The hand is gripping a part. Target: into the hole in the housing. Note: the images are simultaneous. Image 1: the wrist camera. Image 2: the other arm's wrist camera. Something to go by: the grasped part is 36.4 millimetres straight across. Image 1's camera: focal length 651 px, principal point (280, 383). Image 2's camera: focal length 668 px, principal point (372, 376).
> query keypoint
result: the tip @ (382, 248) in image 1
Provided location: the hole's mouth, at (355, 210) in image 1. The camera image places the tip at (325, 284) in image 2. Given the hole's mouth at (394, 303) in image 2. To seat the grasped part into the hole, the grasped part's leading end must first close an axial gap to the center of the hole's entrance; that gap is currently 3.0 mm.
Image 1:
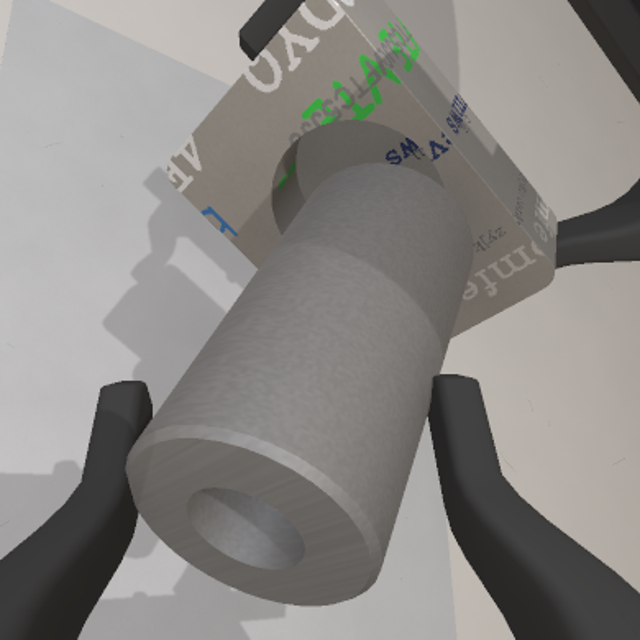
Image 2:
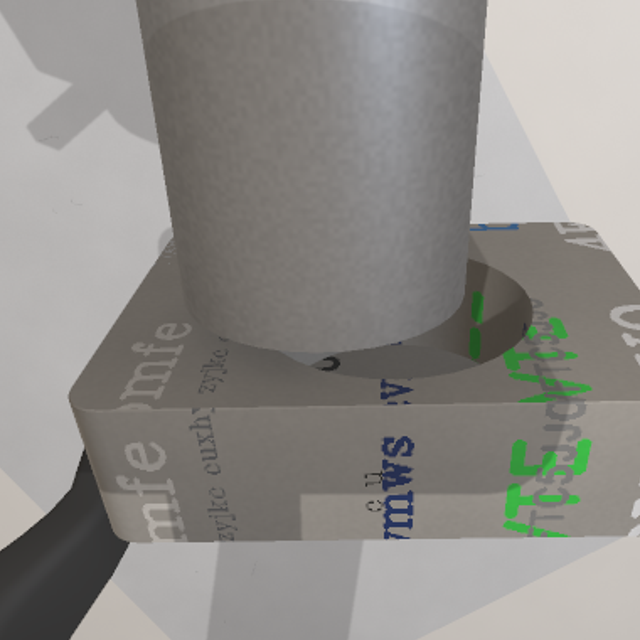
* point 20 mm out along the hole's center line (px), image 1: (330, 261)
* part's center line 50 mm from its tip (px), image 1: (300, 415)
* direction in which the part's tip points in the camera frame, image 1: [0.36, -0.65, 0.67]
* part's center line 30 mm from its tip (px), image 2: (315, 29)
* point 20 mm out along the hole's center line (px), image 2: (392, 152)
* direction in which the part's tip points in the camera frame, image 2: [0.00, 0.85, 0.52]
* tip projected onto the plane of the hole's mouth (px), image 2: (327, 305)
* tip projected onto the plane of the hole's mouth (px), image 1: (385, 240)
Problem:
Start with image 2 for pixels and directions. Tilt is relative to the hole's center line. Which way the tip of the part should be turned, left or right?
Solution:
It should be turned to the right.
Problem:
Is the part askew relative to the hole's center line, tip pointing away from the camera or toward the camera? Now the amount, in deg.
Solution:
toward, 2.2°
